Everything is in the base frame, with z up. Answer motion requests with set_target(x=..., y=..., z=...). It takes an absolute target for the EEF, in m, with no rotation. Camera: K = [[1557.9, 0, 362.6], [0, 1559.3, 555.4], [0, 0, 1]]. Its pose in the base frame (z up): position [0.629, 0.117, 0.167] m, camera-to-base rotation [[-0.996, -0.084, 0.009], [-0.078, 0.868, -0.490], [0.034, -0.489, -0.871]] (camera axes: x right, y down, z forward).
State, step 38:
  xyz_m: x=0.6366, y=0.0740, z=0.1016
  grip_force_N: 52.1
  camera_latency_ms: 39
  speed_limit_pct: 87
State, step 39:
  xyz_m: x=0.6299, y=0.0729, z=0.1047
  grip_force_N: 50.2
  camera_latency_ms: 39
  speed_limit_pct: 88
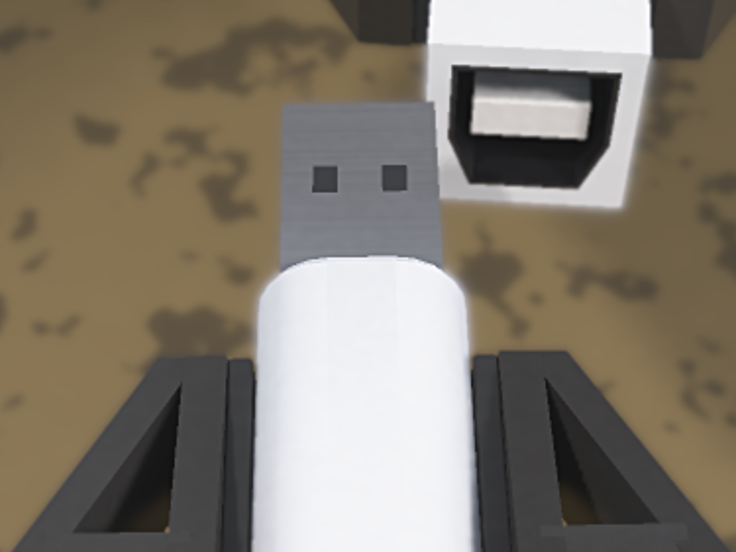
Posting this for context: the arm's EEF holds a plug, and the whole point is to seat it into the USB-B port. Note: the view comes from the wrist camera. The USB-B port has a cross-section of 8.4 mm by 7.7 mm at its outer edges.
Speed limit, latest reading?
88%
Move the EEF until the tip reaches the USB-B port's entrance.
set_target(x=0.6206, y=0.0700, z=0.1044)
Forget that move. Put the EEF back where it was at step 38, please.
set_target(x=0.6366, y=0.0740, z=0.1016)
